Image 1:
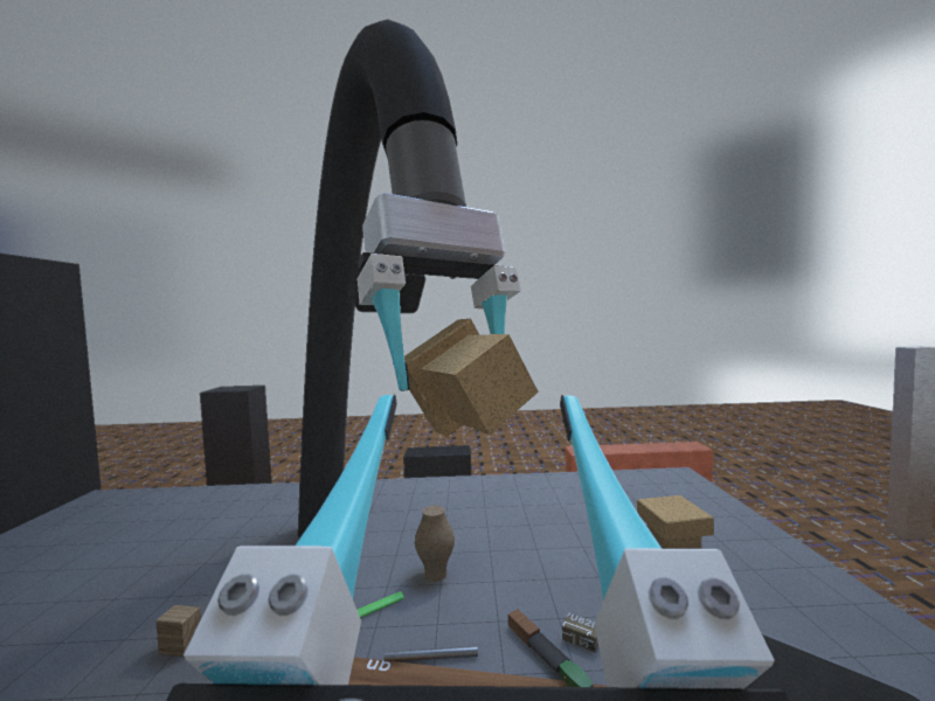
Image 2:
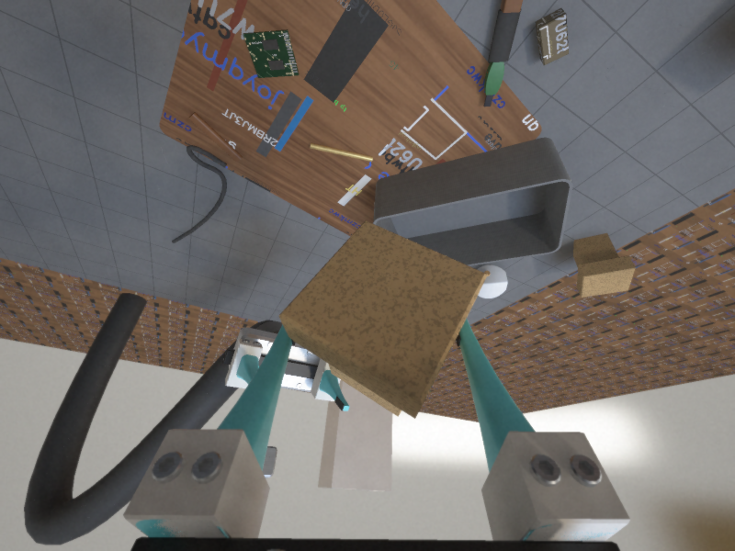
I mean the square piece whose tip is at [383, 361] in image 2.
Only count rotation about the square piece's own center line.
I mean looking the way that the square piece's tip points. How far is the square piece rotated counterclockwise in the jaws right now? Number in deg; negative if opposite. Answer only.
-32
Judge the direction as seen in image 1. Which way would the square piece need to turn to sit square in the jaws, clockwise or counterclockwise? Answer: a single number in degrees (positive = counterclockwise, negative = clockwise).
-32
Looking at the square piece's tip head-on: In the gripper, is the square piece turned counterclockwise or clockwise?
Counterclockwise
